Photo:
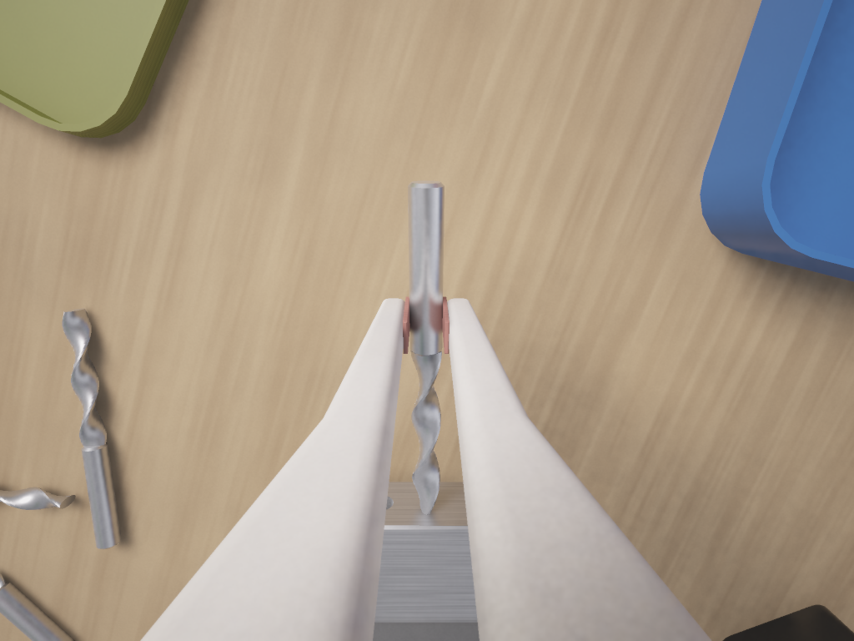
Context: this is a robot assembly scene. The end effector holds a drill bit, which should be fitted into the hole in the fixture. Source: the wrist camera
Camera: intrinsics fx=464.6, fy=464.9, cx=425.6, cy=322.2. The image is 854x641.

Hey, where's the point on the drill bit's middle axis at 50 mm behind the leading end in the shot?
(426, 370)
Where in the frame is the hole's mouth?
(379, 502)
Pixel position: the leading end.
(426, 504)
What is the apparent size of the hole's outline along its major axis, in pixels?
28 px
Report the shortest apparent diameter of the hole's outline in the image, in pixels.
16 px
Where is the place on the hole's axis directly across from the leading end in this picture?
(379, 499)
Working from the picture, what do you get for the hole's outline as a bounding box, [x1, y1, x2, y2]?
[365, 495, 393, 511]
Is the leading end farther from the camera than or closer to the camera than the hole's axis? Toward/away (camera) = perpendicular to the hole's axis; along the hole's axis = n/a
Closer
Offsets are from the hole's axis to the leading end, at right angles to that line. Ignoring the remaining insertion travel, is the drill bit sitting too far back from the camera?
No.
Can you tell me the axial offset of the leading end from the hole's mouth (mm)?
1.1 mm
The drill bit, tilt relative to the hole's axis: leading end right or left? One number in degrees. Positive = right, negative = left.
1
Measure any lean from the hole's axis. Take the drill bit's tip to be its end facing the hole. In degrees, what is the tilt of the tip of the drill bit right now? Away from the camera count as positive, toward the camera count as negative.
+12°
